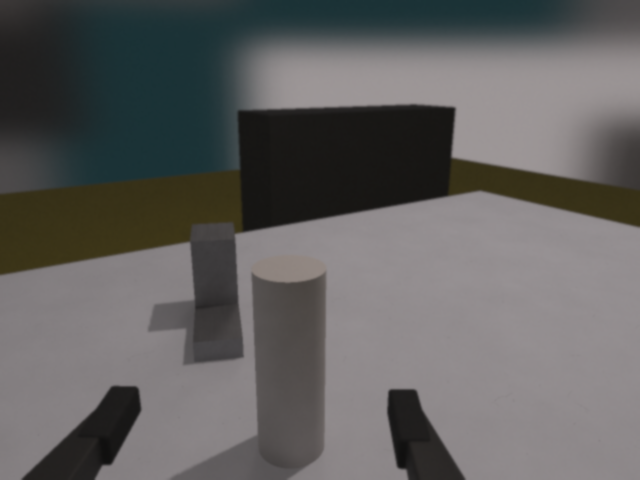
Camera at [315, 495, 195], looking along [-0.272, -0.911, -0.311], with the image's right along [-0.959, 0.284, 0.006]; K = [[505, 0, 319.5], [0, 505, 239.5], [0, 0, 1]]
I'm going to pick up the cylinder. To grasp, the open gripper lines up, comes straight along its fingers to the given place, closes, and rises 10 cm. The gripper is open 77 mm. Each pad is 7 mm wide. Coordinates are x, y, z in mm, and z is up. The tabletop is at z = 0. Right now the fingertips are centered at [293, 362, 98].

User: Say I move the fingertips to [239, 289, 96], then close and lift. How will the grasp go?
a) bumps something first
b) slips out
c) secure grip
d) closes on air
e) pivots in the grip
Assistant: a

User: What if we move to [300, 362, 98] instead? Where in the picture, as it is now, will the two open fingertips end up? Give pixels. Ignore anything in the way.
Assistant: [117, 402] and [366, 405]

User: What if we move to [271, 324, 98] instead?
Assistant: [205, 332] and [401, 334]

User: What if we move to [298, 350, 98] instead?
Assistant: [127, 380] and [359, 382]
